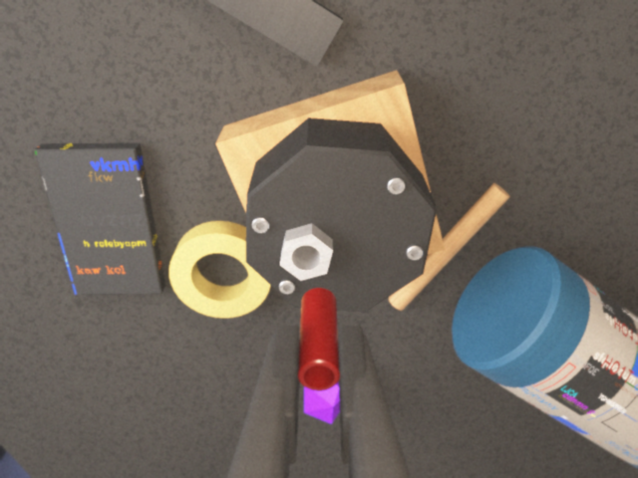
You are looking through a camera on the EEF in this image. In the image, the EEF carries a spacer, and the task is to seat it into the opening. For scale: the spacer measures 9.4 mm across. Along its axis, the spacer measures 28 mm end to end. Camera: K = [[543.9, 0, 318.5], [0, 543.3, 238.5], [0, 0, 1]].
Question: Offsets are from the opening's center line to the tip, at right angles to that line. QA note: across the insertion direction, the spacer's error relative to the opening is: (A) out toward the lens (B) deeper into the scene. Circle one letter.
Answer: A

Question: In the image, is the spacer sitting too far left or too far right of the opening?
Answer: Right
